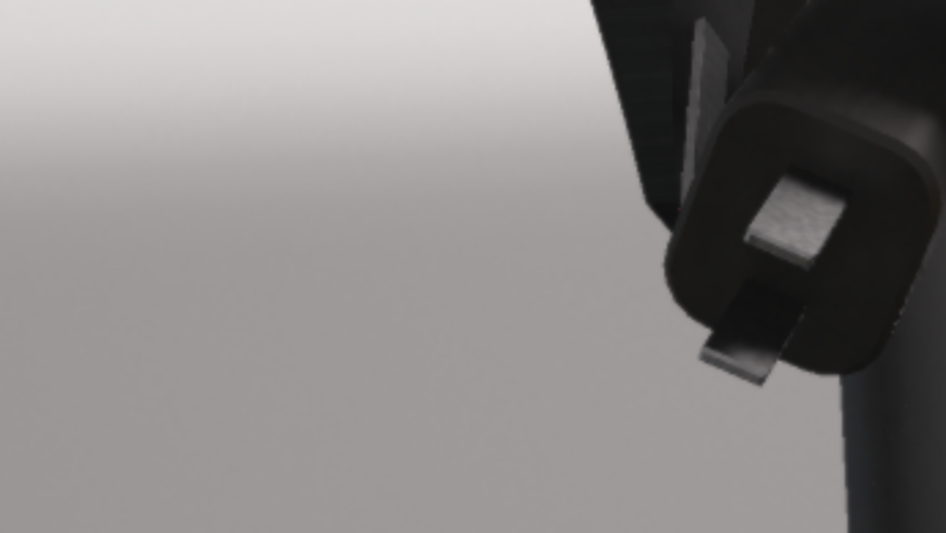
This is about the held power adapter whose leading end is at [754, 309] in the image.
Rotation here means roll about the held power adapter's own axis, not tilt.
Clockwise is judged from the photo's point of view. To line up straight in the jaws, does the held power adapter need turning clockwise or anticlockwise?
anticlockwise
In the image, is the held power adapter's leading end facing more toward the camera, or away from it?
toward
